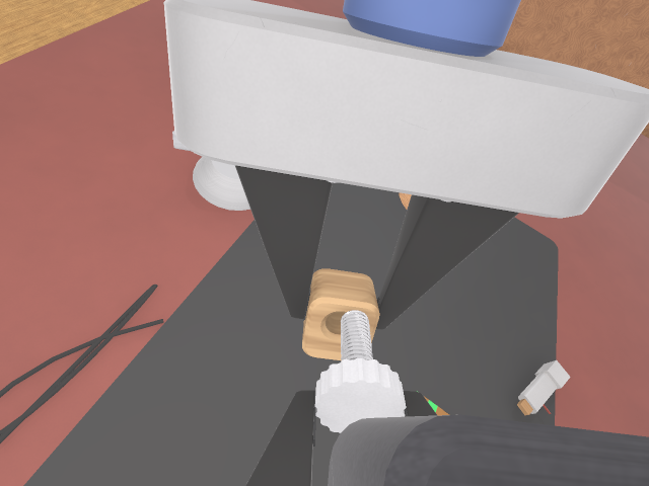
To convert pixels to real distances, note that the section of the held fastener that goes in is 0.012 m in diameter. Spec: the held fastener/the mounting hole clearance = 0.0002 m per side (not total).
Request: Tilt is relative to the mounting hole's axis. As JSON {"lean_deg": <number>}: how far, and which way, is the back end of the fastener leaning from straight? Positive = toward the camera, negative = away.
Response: {"lean_deg": -2.4}

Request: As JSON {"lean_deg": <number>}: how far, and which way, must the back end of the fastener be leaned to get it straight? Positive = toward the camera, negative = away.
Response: {"lean_deg": 2.4}

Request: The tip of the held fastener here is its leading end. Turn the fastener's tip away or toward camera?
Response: away

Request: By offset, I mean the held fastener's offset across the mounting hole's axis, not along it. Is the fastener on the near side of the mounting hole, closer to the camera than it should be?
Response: Yes

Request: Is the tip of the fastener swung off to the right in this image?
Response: Yes.

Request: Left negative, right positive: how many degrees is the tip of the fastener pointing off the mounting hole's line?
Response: 2.0°

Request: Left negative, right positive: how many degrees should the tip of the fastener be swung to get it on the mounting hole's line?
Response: -2.0°

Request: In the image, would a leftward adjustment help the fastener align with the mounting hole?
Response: Yes

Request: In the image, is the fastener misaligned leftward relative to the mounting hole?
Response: No

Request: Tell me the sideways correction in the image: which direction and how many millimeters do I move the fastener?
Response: Left, 6 mm
